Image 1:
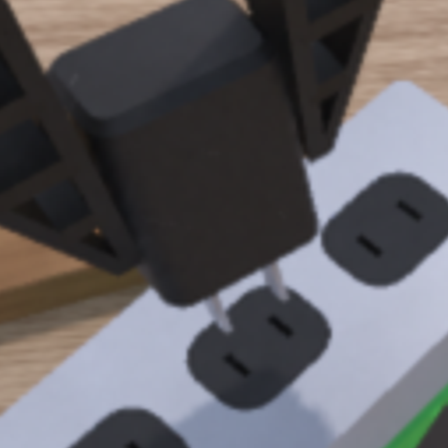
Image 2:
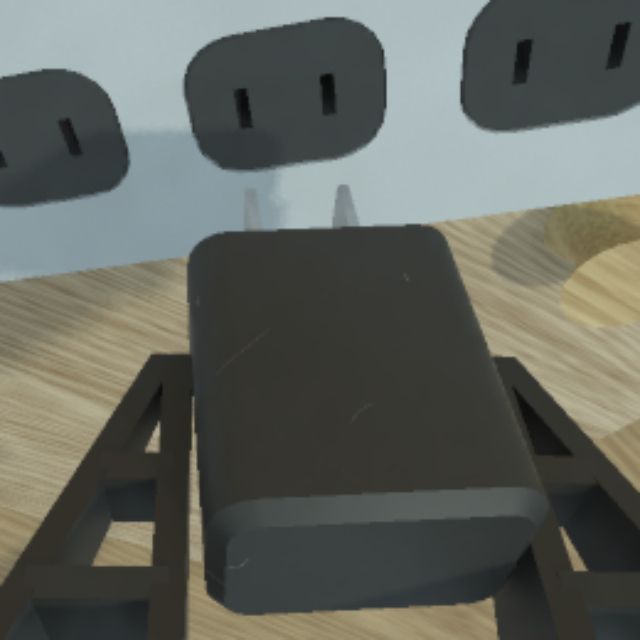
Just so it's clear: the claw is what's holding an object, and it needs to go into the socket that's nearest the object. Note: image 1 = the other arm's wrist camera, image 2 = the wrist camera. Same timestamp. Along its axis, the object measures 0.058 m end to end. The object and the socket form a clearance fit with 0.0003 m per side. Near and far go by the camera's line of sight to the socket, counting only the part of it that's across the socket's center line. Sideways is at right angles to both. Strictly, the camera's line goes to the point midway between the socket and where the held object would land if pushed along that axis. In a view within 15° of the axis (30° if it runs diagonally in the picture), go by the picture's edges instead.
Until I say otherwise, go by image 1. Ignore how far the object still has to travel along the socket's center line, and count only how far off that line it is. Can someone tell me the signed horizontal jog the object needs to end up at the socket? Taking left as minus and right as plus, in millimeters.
-1 mm
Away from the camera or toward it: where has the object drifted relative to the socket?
Toward it
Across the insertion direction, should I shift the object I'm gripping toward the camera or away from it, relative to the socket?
I should shift it away from the camera.
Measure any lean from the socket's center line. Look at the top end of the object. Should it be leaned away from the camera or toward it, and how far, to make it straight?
Toward the camera, 6 degrees
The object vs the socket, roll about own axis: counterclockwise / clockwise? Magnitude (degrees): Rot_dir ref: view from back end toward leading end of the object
11° clockwise
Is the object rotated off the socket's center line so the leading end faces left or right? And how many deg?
3° left
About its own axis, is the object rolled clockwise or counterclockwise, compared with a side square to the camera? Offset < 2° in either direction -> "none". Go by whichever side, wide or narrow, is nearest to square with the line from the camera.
counterclockwise
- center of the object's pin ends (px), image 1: (249, 306)
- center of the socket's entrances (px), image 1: (259, 345)
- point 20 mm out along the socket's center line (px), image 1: (235, 293)
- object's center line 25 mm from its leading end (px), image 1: (216, 214)
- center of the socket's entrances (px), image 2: (285, 102)
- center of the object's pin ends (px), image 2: (294, 204)
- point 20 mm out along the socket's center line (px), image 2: (291, 192)
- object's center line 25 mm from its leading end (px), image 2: (320, 328)
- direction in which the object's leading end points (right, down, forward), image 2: [-0.05, -0.78, 0.63]
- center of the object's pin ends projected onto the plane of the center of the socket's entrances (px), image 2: (288, 121)
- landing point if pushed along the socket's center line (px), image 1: (270, 354)
